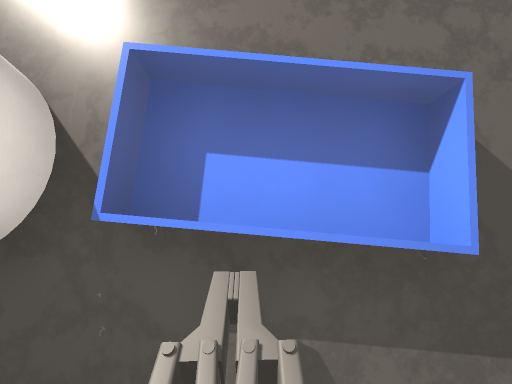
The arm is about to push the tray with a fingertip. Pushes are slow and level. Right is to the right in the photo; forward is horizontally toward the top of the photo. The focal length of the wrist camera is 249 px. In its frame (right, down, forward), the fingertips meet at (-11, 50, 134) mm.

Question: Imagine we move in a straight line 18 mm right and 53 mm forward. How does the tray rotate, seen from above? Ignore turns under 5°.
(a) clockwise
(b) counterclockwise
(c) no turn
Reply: c
